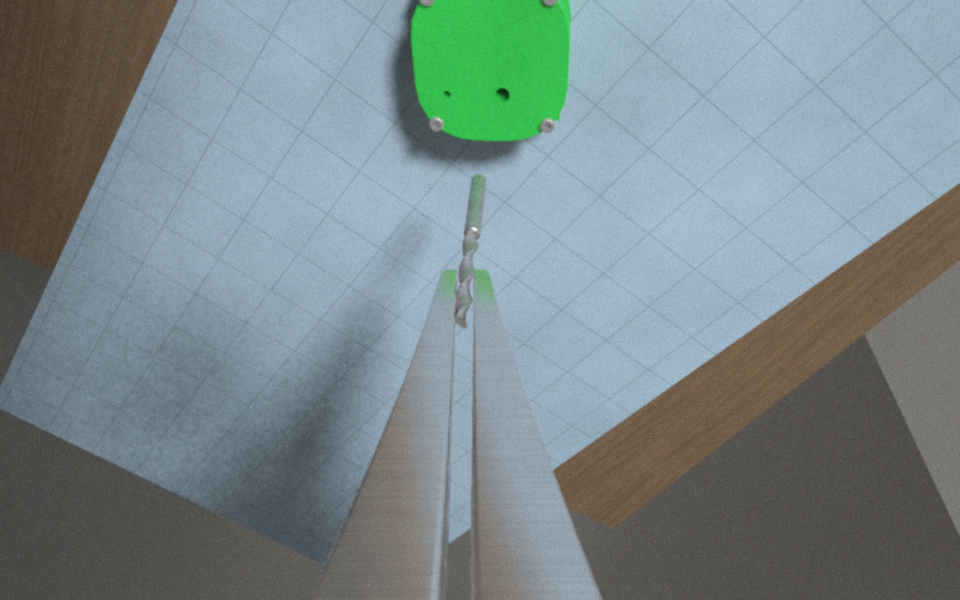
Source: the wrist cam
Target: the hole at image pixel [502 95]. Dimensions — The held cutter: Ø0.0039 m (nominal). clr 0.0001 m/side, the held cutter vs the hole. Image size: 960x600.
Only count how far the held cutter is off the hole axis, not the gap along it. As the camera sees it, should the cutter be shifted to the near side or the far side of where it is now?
the near side

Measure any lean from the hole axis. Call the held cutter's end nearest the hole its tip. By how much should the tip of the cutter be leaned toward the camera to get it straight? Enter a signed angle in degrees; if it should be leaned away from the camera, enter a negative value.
-2°

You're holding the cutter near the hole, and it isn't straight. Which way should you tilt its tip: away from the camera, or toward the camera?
away

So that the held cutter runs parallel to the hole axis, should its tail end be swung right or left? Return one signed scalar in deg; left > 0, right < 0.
3

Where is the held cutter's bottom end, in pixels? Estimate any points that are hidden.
(479, 179)

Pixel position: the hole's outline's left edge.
(494, 93)

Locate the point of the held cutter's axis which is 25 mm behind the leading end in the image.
(472, 234)

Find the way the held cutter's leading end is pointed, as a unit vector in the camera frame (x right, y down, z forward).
[0.07, -0.65, 0.76]

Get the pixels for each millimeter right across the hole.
3.6

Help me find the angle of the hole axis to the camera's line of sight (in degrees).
23

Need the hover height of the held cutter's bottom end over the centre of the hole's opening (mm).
26.5

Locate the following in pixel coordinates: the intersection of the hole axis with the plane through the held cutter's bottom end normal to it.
(493, 136)

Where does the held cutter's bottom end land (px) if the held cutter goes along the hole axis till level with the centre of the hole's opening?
(488, 135)
